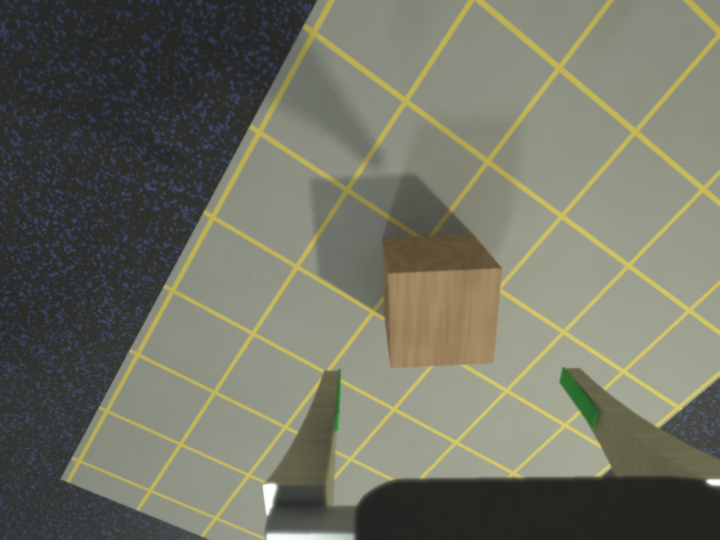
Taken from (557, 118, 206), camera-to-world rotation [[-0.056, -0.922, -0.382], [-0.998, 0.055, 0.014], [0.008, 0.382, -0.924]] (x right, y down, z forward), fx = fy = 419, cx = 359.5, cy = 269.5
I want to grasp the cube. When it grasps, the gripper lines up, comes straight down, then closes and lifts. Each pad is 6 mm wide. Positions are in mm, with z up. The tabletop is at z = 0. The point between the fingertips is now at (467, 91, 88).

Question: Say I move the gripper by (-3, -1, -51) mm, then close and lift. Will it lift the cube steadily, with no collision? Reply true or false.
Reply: true

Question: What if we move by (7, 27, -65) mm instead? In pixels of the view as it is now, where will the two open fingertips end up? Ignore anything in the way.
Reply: (288, 282) and (444, 281)

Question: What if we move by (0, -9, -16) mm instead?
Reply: (365, 348) and (564, 347)
